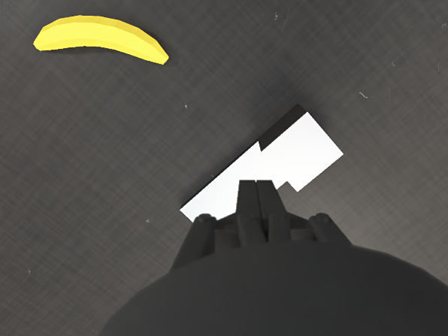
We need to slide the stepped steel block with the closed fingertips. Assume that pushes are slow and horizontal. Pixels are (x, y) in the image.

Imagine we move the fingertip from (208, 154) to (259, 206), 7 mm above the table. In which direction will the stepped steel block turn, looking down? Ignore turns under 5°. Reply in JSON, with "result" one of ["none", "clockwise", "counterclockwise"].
{"result": "counterclockwise"}
